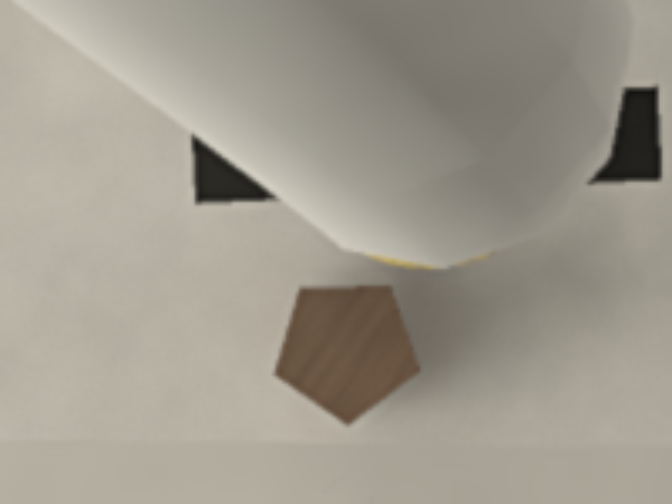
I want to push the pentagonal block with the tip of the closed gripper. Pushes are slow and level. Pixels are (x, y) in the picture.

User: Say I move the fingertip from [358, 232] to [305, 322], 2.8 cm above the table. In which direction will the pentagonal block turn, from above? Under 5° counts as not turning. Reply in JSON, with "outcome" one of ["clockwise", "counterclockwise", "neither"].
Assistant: {"outcome": "counterclockwise"}
